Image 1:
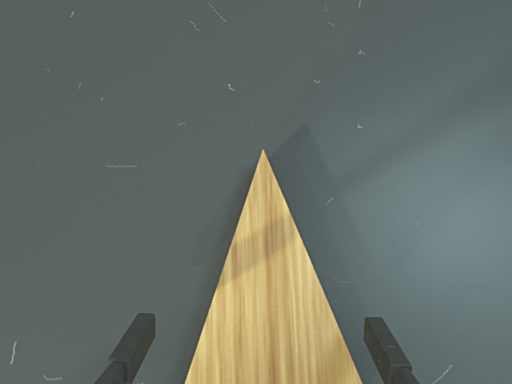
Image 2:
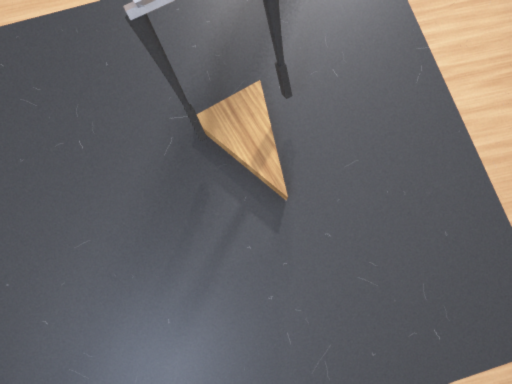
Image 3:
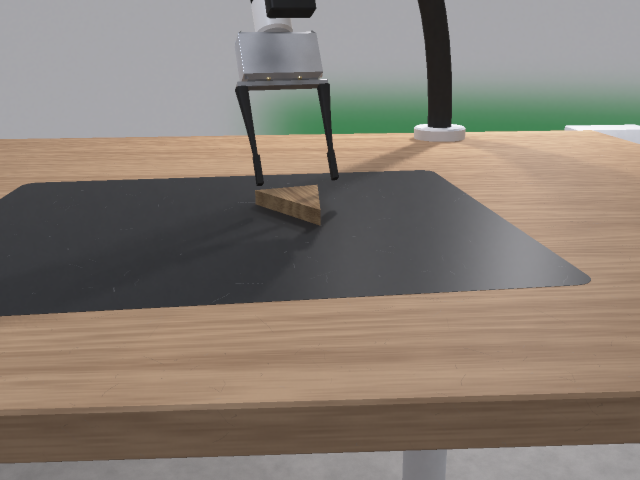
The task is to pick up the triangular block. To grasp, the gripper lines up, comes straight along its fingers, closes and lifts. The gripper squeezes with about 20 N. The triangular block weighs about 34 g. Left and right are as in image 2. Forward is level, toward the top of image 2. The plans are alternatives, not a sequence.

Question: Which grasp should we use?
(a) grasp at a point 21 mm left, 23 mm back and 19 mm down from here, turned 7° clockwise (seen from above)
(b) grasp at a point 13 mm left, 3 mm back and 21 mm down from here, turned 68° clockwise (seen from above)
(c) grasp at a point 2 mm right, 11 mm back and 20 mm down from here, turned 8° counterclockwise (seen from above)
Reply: (c)
